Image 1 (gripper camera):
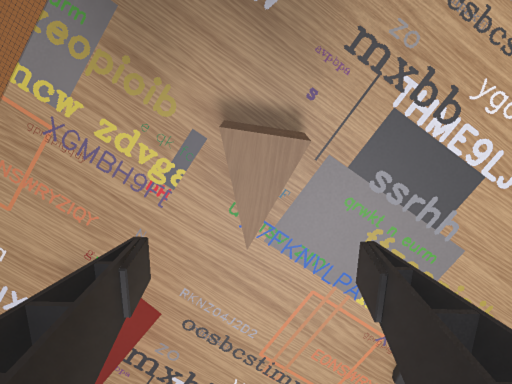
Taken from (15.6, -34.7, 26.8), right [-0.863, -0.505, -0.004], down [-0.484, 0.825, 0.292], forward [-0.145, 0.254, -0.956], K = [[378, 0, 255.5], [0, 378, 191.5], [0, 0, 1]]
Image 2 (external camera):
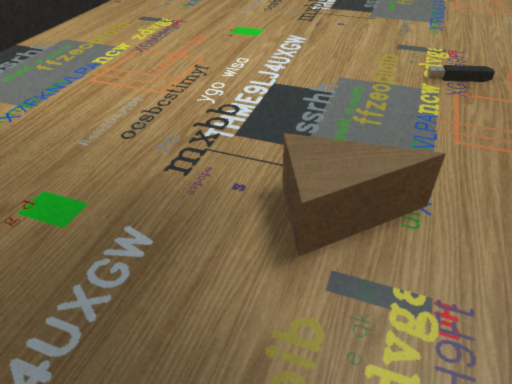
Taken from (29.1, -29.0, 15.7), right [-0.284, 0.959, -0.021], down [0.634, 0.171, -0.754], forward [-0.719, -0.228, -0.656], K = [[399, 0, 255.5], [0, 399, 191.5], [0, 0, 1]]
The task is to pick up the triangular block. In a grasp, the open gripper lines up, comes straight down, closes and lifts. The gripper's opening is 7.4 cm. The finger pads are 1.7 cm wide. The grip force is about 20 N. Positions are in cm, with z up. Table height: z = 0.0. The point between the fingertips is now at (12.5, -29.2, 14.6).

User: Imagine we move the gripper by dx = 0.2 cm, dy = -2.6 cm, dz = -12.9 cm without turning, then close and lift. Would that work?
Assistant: Yes.

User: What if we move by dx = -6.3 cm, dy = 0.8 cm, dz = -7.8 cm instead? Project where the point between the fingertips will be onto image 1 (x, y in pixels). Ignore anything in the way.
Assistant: (341, 258)

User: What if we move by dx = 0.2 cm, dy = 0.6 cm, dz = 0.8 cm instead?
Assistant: (240, 282)

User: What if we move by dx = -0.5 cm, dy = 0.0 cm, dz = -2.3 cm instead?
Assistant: (263, 239)

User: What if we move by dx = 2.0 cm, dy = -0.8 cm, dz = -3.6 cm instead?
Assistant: (223, 185)

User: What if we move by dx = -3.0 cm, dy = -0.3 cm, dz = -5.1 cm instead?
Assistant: (310, 234)

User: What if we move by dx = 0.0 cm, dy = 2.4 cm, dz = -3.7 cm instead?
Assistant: (228, 264)

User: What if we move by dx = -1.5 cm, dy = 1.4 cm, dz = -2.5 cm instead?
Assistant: (267, 275)
